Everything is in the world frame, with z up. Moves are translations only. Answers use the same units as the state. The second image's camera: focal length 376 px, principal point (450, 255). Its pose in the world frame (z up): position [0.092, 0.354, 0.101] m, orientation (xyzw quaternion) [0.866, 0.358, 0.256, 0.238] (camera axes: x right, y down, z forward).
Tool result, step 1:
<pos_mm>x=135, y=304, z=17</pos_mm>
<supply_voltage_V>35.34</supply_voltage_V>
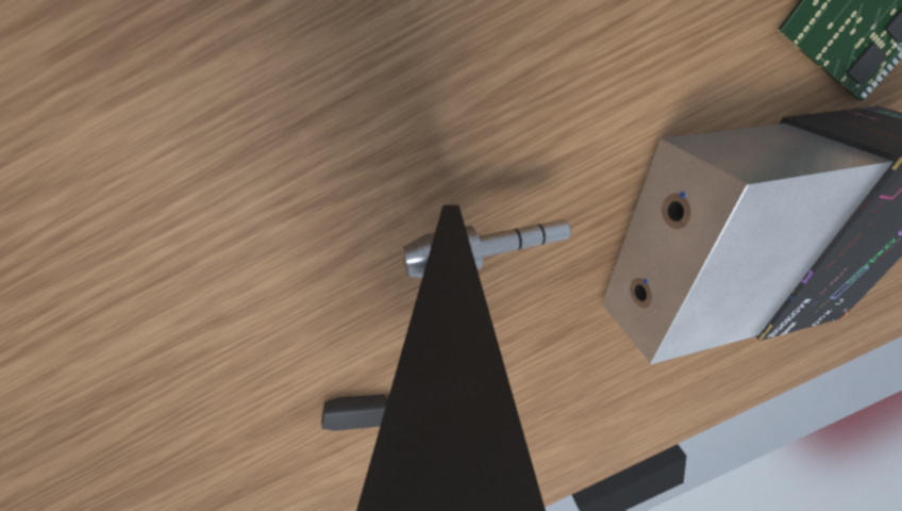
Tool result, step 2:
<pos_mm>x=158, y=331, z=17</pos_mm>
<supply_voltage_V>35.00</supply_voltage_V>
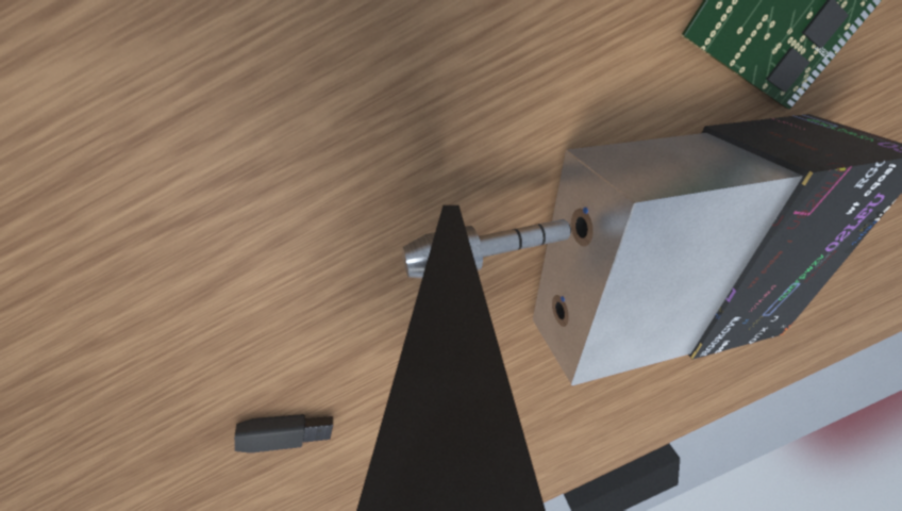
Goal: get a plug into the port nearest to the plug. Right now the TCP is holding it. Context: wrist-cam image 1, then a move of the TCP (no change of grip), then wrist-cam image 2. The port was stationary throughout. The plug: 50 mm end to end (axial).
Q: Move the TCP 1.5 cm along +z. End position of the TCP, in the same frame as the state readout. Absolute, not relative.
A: x=158, y=331, z=32
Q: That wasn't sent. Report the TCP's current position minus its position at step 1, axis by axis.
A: x=23, y=27, z=0
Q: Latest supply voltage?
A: 35.00 V
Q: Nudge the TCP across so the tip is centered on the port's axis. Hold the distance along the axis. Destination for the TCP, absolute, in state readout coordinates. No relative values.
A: x=159, y=330, z=16
